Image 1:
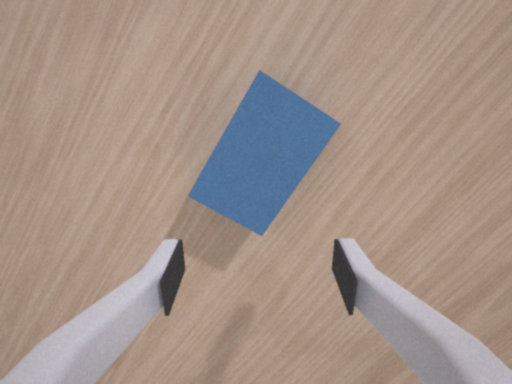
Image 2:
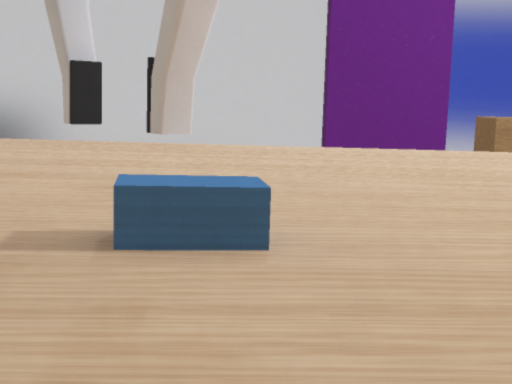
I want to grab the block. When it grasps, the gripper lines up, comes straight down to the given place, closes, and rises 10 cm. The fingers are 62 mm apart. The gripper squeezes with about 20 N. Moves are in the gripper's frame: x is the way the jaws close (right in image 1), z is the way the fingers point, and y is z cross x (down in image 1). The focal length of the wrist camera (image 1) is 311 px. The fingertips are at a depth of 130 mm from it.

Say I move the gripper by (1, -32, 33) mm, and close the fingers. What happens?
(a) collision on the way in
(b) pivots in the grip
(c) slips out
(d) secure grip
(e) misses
d
